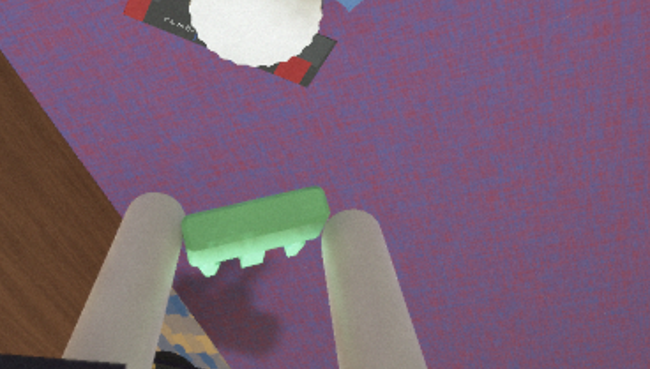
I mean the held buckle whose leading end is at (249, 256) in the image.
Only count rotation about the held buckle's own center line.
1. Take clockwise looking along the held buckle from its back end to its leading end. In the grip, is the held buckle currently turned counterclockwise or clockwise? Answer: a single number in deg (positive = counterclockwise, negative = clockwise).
18

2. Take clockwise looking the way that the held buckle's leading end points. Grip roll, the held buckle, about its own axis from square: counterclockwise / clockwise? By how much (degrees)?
18° counterclockwise

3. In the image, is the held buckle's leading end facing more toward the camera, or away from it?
away

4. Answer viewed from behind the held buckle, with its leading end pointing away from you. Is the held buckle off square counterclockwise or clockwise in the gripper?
counterclockwise

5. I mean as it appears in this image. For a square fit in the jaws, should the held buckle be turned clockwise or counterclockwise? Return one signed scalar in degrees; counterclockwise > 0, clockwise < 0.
-18
